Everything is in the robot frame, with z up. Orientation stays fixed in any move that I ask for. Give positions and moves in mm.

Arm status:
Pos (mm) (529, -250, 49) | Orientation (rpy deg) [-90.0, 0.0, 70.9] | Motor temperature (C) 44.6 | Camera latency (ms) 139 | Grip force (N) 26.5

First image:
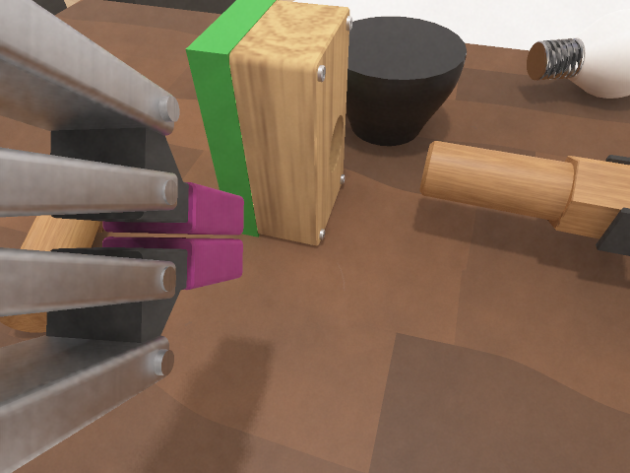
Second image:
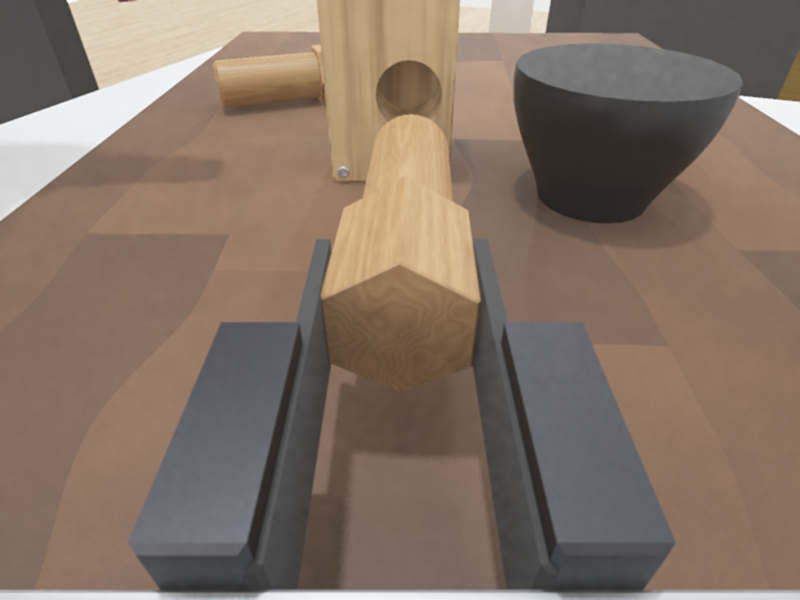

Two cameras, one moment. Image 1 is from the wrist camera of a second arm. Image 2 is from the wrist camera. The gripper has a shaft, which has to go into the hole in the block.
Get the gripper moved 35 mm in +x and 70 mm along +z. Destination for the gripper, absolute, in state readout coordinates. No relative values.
(564, -250, 119)
